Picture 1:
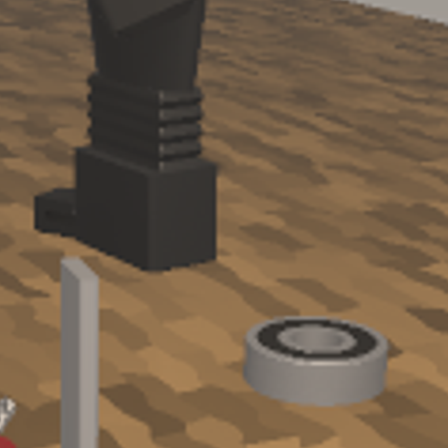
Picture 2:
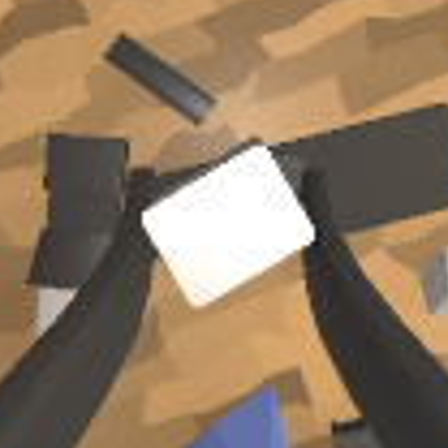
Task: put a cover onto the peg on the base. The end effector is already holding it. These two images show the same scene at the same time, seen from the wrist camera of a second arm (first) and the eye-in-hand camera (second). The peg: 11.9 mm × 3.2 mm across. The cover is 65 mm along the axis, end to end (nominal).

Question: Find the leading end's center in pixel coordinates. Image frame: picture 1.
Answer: (144, 250)
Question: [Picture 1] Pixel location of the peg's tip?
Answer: (79, 268)
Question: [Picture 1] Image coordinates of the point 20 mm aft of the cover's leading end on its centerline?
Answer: (144, 126)
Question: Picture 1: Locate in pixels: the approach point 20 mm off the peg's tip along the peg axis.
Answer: (79, 140)
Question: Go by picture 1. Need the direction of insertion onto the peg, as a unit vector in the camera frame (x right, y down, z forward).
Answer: [-0.05, 0.92, 0.39]
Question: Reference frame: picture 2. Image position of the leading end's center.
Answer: (227, 187)
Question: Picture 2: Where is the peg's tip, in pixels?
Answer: (257, 237)
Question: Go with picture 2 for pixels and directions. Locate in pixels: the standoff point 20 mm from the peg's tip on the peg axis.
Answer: (260, 249)
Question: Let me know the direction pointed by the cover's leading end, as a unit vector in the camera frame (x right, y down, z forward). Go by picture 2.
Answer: [0.00, 0.01, 1.00]
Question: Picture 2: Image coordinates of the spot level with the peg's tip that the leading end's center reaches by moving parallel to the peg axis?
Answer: (228, 187)
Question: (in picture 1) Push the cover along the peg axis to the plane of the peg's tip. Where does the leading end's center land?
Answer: (144, 257)
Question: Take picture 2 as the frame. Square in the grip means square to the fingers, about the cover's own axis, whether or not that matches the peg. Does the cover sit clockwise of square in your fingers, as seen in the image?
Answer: No
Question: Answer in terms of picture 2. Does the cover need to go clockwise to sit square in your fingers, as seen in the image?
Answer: Yes
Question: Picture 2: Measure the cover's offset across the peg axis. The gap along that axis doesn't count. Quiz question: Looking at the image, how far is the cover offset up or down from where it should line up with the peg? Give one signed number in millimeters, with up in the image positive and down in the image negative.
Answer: +10.5 mm
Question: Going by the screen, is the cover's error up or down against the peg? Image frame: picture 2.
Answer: The error is up on the screen.
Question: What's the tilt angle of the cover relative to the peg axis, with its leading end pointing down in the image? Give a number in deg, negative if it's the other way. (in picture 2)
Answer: -1
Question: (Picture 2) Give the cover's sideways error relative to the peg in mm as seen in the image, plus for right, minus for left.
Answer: -6.2 mm
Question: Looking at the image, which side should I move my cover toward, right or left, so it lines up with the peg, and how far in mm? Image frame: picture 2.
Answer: Right, 6.2 mm
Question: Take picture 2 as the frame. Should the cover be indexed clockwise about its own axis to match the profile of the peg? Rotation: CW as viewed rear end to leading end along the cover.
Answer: Yes
